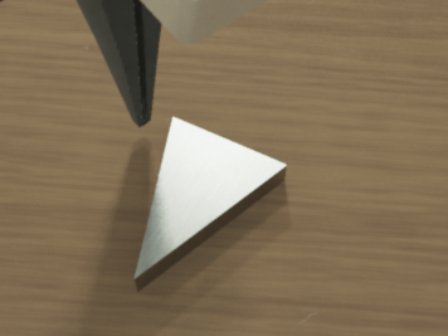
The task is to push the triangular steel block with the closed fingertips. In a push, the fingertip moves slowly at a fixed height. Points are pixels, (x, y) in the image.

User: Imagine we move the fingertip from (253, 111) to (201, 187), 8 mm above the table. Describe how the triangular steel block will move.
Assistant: It slides along with almost no turn.

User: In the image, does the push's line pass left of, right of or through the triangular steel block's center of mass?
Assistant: Through it

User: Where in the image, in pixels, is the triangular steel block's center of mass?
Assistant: (200, 190)
